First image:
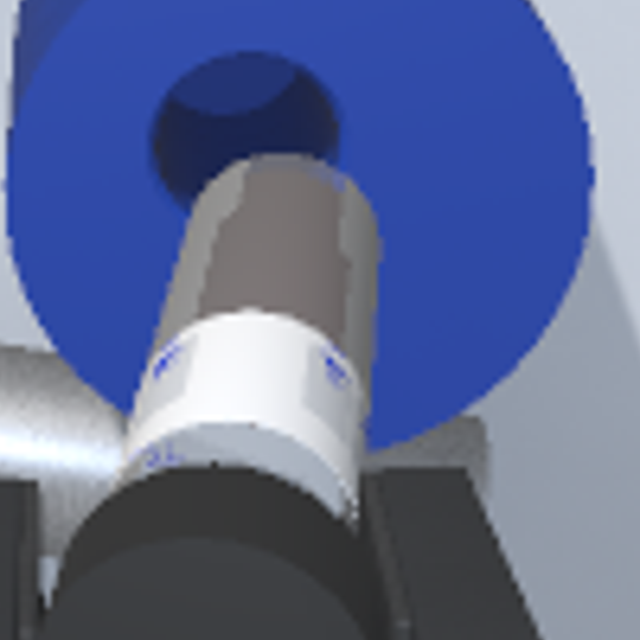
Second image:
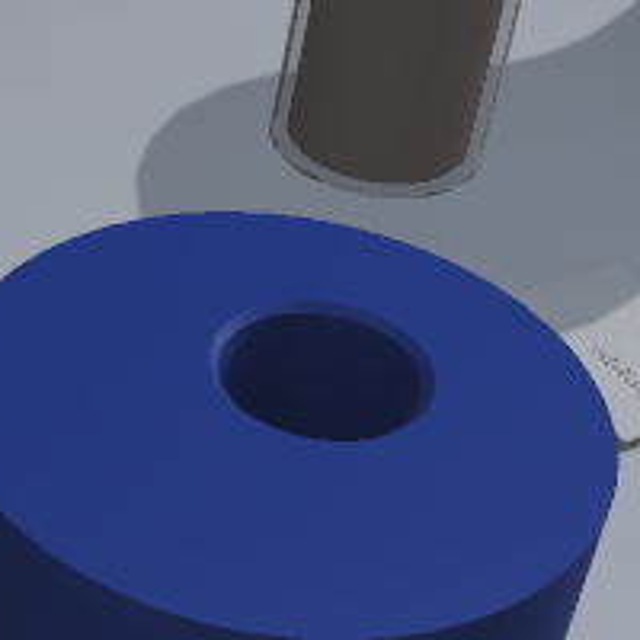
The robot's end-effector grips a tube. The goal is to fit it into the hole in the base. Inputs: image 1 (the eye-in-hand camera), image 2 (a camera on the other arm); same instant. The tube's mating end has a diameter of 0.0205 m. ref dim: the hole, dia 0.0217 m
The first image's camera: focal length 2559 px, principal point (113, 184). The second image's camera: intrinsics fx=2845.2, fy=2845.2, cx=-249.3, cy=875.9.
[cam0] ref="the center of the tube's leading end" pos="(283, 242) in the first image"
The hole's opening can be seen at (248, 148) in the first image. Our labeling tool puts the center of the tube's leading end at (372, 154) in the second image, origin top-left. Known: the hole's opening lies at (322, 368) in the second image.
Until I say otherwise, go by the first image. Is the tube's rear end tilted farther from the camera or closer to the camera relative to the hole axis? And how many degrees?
Closer, 4 degrees

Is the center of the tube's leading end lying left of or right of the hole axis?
Right

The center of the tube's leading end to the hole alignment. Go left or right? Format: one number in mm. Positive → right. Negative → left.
-2

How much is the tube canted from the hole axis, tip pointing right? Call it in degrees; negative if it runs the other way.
7

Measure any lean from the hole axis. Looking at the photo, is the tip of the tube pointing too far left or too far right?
It's pointing too far right.
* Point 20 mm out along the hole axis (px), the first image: (260, 210)
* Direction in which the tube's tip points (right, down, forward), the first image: [0.12, -0.30, 0.95]
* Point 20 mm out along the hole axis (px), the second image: (360, 207)
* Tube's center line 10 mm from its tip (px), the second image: (394, 56)
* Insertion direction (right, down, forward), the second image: [-0.04, 0.67, 0.74]
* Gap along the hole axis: 27 mm
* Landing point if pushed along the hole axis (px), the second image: (319, 380)
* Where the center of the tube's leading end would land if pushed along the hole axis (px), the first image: (264, 155)

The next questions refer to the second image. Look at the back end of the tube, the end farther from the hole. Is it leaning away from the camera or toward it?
Away

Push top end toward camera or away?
toward
